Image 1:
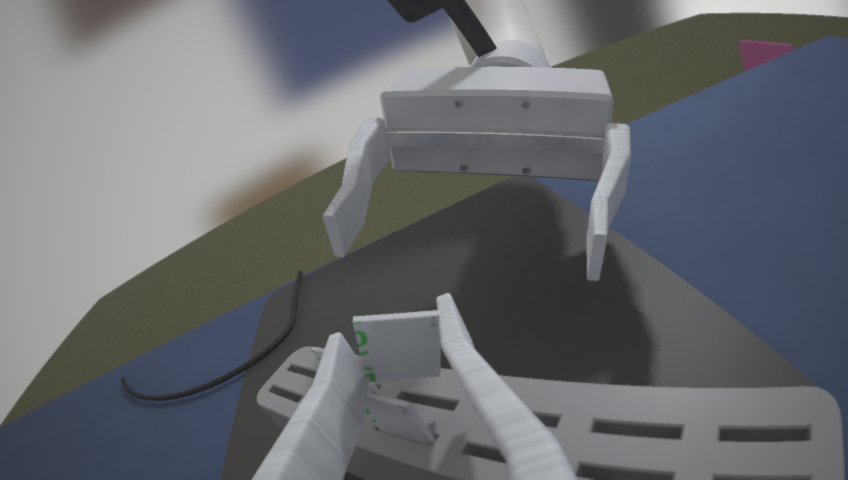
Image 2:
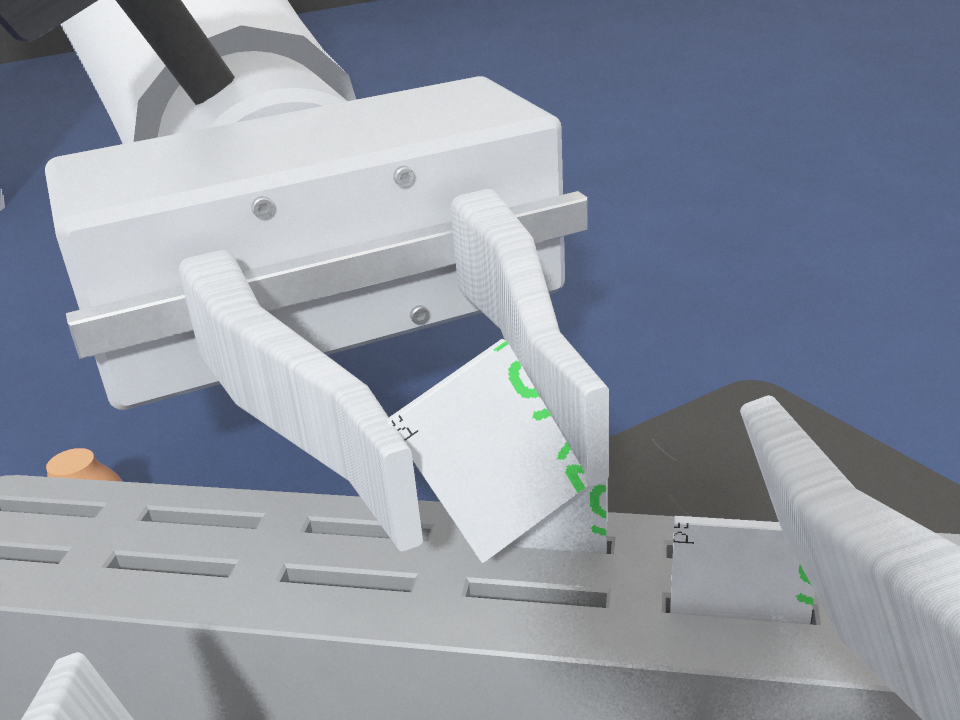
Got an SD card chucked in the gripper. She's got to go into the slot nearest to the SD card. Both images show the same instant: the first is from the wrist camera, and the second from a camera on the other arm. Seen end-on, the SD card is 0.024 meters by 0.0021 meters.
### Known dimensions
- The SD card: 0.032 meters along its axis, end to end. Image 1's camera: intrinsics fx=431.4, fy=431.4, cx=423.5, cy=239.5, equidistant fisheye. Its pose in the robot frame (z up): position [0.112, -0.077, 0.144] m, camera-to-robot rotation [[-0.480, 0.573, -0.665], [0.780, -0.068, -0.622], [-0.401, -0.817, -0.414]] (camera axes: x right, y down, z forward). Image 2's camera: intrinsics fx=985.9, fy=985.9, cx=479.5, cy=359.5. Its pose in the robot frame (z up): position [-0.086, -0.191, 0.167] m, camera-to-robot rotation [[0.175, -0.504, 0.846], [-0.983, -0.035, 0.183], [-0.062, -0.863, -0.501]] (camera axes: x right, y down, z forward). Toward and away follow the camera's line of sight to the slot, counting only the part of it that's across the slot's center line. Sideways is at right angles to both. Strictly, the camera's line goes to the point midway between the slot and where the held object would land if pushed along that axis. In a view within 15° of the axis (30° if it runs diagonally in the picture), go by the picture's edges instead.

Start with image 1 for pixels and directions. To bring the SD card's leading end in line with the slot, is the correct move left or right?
Right
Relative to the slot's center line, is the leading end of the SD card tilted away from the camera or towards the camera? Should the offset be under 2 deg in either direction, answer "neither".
Away
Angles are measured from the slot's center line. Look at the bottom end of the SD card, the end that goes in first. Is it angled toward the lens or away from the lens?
away
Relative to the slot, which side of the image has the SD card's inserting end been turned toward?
Left
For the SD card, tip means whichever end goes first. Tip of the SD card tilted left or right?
Left
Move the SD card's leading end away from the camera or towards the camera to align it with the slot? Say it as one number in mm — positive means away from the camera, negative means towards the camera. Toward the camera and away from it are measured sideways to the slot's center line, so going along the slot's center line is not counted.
1
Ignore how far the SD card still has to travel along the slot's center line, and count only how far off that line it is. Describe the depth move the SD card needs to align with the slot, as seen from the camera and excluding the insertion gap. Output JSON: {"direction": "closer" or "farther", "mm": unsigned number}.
{"direction": "farther", "mm": 1}
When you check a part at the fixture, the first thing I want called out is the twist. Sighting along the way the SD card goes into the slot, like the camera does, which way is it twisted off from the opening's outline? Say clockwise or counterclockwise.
counterclockwise
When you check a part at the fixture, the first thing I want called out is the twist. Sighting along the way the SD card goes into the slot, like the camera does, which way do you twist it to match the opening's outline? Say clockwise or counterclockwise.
clockwise
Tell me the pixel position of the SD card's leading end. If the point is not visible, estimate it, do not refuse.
(403, 377)
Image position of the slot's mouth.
(425, 399)
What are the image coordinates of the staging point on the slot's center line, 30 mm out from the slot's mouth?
(386, 340)
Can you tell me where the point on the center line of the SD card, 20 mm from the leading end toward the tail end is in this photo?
(399, 341)
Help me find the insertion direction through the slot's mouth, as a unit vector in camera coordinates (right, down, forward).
[0.40, 0.82, 0.41]
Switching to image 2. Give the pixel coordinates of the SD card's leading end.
(535, 521)
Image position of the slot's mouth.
(535, 592)
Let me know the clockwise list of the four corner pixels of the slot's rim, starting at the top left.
(469, 579), (607, 590), (605, 605), (465, 594)
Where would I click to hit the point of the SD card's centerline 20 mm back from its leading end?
(481, 435)
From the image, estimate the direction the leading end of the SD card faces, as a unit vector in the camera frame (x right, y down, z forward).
[0.49, 0.79, 0.37]
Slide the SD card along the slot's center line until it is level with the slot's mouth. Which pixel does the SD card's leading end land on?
(538, 584)
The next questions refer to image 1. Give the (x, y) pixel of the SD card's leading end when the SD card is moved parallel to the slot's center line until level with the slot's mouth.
(421, 404)
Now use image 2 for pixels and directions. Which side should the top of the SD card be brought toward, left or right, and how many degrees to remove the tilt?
Right, 26°
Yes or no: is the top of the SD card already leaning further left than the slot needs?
yes
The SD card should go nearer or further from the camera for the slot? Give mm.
Nearer, 2 mm.
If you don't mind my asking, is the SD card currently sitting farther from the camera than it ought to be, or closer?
farther
